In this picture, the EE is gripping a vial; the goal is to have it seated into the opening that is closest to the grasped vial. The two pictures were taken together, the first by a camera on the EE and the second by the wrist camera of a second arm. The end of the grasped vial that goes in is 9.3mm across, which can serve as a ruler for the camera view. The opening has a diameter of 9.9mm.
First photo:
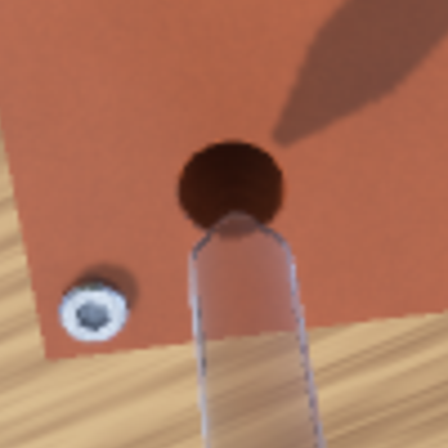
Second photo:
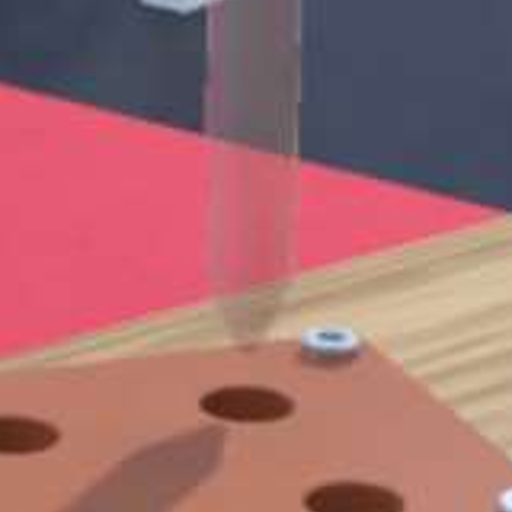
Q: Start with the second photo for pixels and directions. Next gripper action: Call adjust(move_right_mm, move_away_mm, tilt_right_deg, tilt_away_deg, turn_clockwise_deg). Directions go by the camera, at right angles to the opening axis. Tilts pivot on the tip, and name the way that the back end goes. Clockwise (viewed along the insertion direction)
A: adjust(0.2, 0.0, 1, 1, 0)
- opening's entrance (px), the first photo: (231, 190)
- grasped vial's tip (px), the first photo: (235, 222)
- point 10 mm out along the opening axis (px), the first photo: (235, 243)
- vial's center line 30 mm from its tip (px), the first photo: (258, 401)
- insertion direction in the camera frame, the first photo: [0.03, -0.42, 0.90]
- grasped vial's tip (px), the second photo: (247, 349)
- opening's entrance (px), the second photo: (246, 403)
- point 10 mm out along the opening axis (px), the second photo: (250, 315)
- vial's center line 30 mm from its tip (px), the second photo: (253, 74)
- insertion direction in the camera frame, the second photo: [-0.04, 0.92, 0.40]
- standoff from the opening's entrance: 6.1 mm
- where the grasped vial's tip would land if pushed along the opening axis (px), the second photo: (245, 403)
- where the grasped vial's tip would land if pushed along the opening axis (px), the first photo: (233, 190)
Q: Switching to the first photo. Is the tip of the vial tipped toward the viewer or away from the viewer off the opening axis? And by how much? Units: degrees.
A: away, 1°
